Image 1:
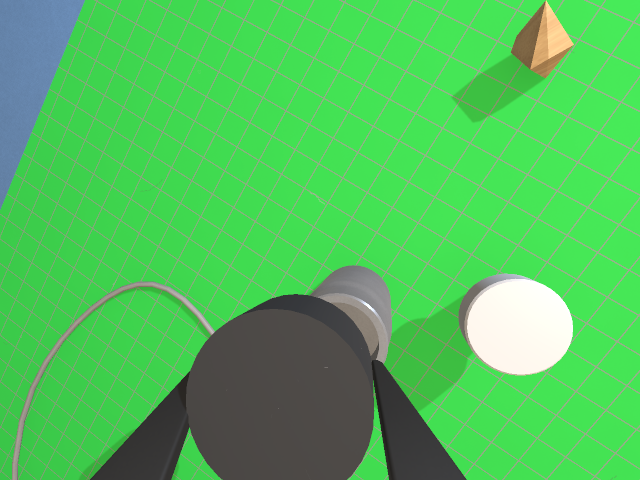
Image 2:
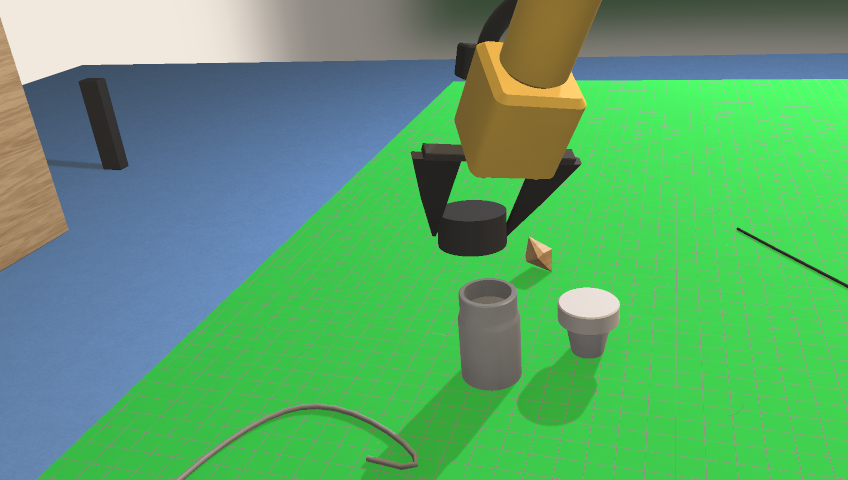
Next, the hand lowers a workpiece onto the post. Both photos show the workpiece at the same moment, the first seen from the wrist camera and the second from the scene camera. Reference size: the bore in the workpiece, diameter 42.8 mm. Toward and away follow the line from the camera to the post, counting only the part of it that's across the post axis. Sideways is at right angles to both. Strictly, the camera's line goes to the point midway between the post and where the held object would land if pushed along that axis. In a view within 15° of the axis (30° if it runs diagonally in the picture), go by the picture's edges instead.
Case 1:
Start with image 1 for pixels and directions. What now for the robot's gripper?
Tilt the workpiece's rear end 5.8° away from the camera, pivoting on its leading end. Move the workpiece 9 mm right and 1 mm away from the camera. Then guide it straight on.
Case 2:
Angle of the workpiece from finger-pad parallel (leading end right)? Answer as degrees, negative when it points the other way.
8.0
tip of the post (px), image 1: (338, 341)
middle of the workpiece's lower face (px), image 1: (297, 368)
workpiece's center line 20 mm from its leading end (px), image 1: (281, 397)
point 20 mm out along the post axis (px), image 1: (330, 362)
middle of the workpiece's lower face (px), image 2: (472, 244)
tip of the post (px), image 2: (487, 291)
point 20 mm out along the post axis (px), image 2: (486, 266)
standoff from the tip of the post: 37 mm
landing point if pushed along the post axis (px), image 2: (475, 290)
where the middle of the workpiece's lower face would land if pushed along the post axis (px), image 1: (320, 329)
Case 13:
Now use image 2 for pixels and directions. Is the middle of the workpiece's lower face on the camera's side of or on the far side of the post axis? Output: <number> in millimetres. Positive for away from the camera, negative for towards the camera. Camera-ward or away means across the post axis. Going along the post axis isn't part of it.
2
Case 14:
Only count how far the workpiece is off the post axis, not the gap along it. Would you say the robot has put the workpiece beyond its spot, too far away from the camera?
Yes
